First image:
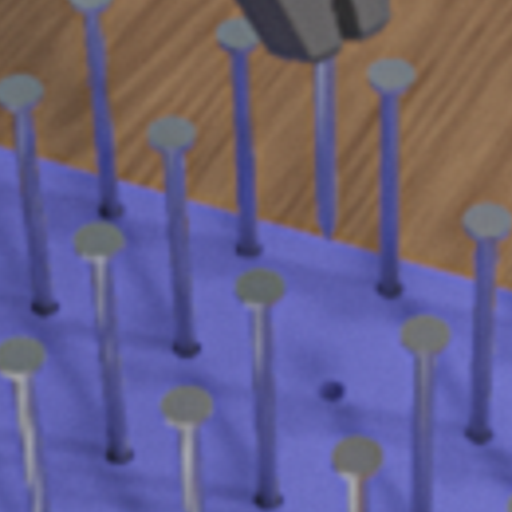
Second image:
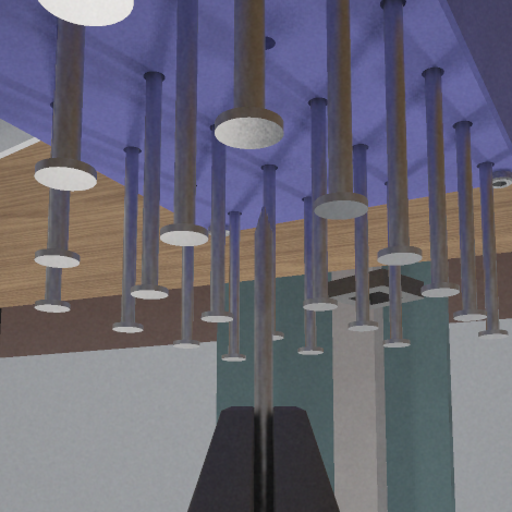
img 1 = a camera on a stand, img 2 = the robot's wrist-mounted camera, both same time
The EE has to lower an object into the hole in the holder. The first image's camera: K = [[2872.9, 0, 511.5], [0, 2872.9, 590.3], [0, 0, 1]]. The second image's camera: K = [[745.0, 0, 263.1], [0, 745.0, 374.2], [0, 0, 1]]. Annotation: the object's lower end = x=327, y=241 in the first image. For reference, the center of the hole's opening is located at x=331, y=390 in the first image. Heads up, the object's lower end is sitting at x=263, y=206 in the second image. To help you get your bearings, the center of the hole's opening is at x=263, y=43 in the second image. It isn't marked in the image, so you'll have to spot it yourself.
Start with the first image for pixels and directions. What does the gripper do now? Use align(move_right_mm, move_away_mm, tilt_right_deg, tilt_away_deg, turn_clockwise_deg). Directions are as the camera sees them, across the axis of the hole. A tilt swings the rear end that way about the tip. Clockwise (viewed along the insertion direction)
align(0.2, -0.2, 0, 0, 0)
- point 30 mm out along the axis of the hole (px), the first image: x=328, y=234
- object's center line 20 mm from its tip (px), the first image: x=325, y=126
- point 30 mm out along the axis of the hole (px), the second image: x=263, y=216
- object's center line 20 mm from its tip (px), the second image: x=263, y=328
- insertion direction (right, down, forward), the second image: [0.00, -0.99, 0.14]
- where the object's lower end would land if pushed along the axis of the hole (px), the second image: x=263, y=42
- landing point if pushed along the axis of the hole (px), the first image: x=330, y=389
